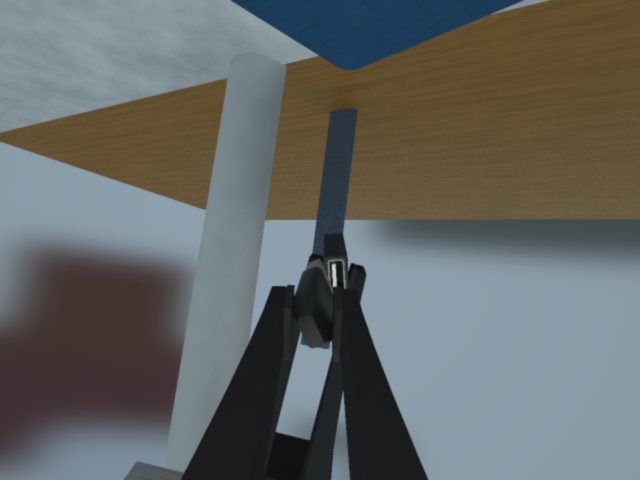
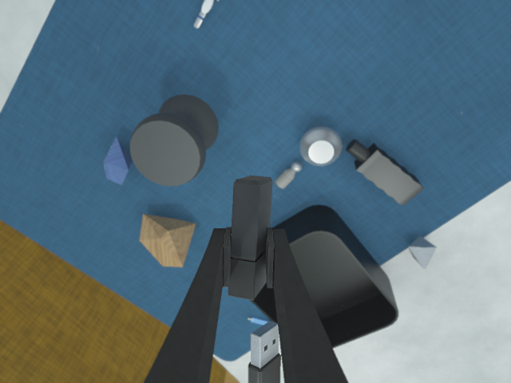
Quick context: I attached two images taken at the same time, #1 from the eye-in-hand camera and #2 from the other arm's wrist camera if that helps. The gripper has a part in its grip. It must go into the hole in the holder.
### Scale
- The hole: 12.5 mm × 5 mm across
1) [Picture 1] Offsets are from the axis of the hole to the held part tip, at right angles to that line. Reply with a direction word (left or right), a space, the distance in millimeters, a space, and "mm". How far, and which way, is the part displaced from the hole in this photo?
left 5.8 mm
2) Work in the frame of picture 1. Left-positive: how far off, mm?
5.8 mm
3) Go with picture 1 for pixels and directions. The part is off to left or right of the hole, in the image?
Left
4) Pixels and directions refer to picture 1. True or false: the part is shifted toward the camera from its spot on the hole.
True
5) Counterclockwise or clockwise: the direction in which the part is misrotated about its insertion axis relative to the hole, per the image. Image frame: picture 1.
counterclockwise
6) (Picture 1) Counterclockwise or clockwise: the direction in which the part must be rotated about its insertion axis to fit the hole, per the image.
clockwise
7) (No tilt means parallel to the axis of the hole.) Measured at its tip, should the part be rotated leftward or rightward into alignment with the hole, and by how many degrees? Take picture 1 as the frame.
Leftward, 3.2°
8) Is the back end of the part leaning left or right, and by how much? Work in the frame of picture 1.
Left, 3.2°
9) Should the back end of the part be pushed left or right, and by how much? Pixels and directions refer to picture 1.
Right, 3.2°
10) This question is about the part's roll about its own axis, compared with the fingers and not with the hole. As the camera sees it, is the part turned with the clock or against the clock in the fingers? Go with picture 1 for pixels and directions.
against
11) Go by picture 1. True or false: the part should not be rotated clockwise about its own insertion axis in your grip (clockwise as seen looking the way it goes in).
False
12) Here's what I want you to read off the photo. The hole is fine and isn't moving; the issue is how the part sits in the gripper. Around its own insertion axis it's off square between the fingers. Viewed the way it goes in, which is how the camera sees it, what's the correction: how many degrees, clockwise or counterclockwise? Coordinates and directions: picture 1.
25.8 degrees clockwise
